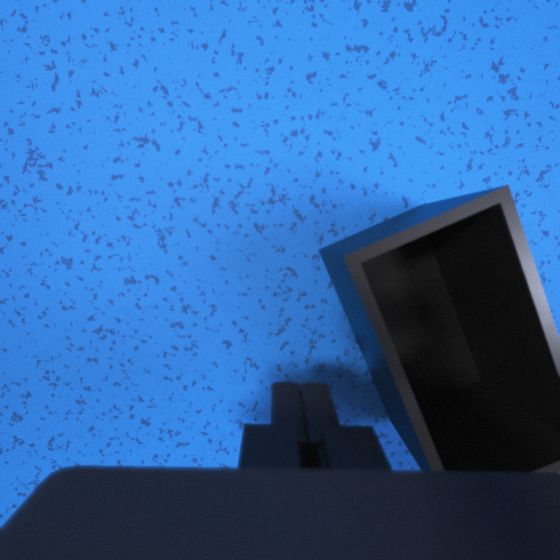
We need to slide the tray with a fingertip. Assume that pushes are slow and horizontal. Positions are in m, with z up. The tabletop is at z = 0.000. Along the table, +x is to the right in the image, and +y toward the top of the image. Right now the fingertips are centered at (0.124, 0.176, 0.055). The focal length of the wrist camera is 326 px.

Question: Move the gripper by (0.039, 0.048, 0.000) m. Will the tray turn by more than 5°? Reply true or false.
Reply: true

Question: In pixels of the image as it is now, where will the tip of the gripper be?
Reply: (420, 275)

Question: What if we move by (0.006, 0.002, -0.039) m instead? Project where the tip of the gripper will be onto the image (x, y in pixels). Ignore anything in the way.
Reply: (305, 363)

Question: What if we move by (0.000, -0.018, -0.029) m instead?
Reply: (293, 417)
